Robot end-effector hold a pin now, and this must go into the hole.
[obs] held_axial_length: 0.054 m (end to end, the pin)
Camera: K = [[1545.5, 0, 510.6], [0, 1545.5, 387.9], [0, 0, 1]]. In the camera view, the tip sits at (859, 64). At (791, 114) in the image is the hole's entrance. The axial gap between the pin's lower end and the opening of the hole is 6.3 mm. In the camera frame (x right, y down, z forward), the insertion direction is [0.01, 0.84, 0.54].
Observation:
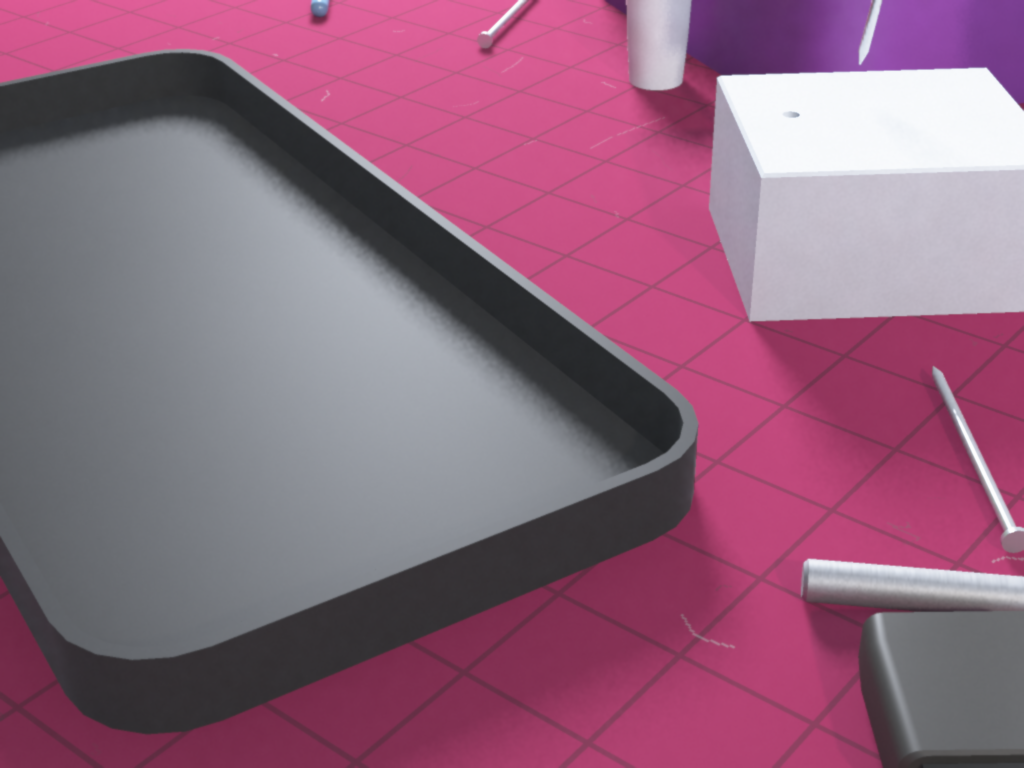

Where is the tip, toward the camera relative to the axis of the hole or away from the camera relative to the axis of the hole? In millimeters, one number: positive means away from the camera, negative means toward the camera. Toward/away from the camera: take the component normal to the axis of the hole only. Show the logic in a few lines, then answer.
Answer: Tip at (859, 64), hole at (791, 114)
Gap along the axis ≈ 6.3 mm
Pushed straight in, it lands at (856, 92)
Its miss has a component of 26.8 px away from the camera
Scale that way ≈ 1.77 px/mm
Offset = 26.8 / 1.77 = 15.1 mm
Answer: 15.1
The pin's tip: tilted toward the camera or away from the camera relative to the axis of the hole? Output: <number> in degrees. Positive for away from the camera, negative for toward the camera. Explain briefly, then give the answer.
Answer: If it were straight, the pin would be seen about 70° from end-on
It's seen about 68° from end-on
Its tail end leans 70 - 68 = 2° toward the camera, so its tip points away from the camera
Answer: 2
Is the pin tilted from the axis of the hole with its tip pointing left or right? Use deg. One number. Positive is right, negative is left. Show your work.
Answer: Tip at (859, 64)
10 mm back along its center line: (871, 20)
If it were straight, that would be at (865, 19)
The difference has a component of 6.7 px right
At about 4.83 px/mm, that's 6.7 / 4.83 = 1.4 mm
Its tail end leans asin(1.4 / 10) = 8° that way, so its tip points left
Answer: -8
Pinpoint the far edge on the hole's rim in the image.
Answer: (791, 111)
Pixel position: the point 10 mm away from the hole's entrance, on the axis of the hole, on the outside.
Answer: (795, 69)
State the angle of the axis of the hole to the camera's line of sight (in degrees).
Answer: 68°
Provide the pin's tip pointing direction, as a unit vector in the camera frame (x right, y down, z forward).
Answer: [-0.12, 0.80, 0.58]
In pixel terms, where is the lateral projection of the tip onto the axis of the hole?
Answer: (793, 86)
